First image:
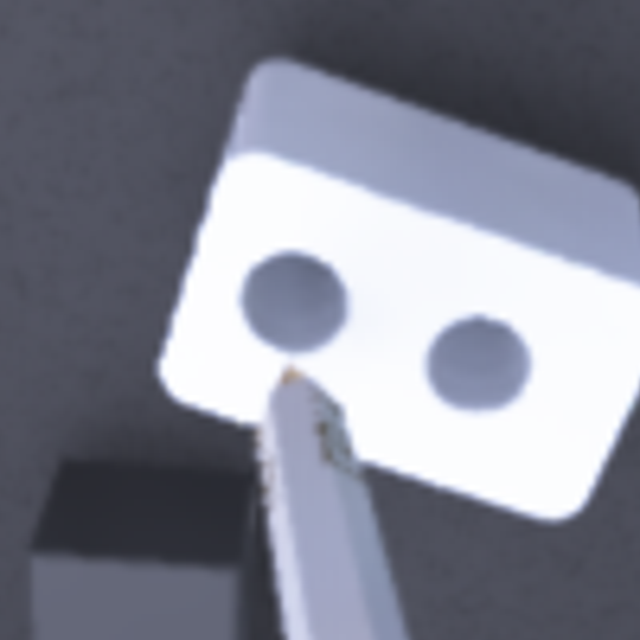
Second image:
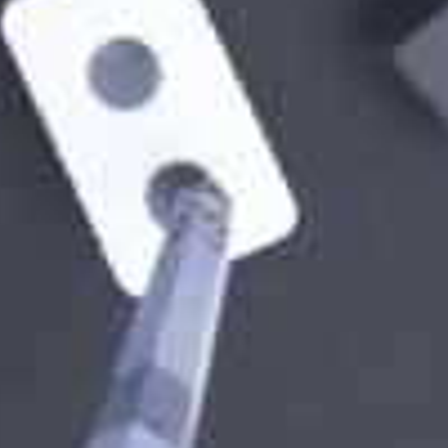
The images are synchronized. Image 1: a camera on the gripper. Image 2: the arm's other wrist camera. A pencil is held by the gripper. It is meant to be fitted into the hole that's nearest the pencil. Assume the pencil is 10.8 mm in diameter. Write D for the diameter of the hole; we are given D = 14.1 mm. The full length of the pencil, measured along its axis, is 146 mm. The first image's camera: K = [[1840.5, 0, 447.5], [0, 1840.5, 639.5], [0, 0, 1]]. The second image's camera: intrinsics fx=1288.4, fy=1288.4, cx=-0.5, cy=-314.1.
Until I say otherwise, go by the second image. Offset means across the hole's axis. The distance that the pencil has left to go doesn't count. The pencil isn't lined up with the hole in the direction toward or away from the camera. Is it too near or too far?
Too near

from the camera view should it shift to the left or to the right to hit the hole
to the left

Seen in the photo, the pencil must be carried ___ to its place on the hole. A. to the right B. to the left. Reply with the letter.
B

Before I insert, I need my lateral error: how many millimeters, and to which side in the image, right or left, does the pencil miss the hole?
6.7 mm, right

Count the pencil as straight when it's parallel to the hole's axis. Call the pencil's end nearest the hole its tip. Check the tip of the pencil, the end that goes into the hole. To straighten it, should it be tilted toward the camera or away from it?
Toward the camera

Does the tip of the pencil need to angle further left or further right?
Further left

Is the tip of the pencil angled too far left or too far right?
Too far right
